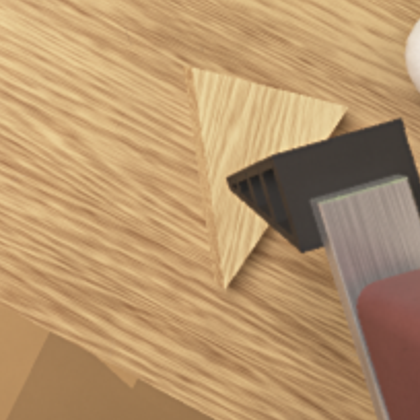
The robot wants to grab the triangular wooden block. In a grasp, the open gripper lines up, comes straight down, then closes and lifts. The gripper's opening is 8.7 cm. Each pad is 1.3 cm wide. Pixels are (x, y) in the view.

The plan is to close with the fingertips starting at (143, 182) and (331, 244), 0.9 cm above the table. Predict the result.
It's held firmly, and lifts cleanly.
